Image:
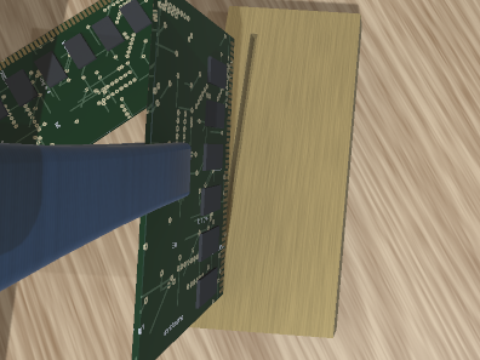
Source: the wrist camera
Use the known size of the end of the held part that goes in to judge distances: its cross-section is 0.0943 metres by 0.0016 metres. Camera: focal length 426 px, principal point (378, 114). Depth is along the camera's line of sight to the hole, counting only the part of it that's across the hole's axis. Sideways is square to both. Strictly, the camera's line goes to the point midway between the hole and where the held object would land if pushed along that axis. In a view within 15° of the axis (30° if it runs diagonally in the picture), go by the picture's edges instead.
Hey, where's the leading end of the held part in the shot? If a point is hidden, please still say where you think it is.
(227, 163)
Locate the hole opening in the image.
(237, 145)
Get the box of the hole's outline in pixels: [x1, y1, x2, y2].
[215, 36, 256, 269]
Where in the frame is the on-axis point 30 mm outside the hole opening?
(207, 130)
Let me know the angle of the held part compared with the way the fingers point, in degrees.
3°
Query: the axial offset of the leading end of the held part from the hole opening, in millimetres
7.6 mm
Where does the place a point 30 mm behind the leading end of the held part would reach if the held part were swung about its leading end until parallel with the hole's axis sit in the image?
(192, 151)
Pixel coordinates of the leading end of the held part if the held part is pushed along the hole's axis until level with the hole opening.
(233, 165)
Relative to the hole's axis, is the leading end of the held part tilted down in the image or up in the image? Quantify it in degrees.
up, 8°
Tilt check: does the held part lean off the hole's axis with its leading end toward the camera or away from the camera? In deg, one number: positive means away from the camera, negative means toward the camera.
4
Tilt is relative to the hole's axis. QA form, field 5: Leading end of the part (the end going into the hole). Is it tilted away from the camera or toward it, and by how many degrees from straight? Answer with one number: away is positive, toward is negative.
4°
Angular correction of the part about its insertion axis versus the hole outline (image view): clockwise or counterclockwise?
clockwise
